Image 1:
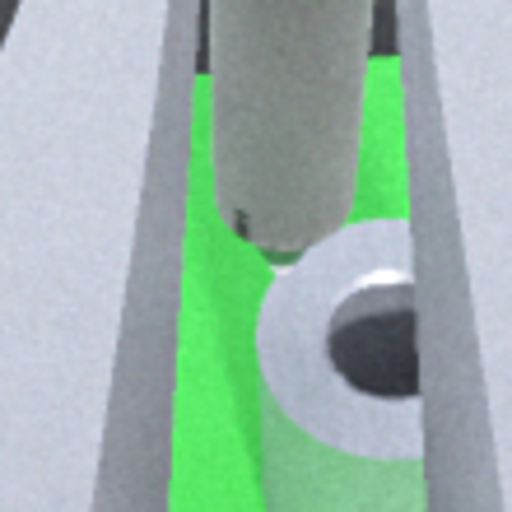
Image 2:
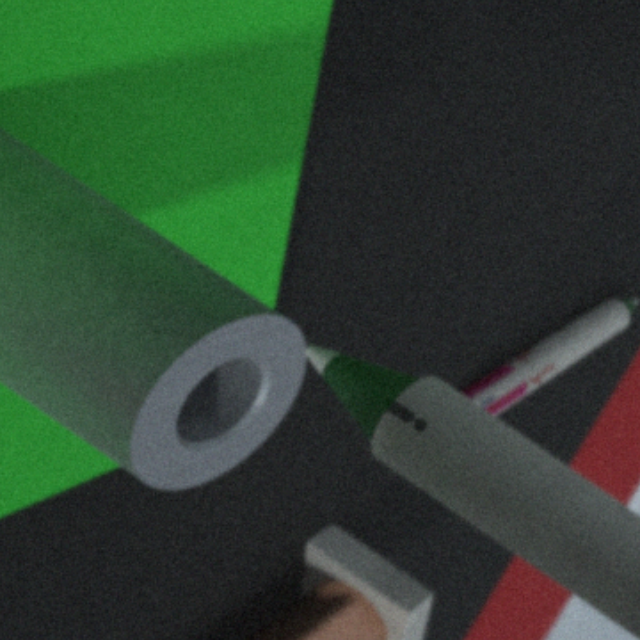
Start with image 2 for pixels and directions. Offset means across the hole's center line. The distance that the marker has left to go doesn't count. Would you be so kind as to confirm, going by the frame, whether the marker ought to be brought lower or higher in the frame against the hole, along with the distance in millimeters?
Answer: Lower, 13 mm

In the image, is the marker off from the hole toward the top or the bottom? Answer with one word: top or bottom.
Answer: top

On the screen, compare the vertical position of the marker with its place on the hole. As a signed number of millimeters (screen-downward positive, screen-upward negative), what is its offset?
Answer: -13 mm
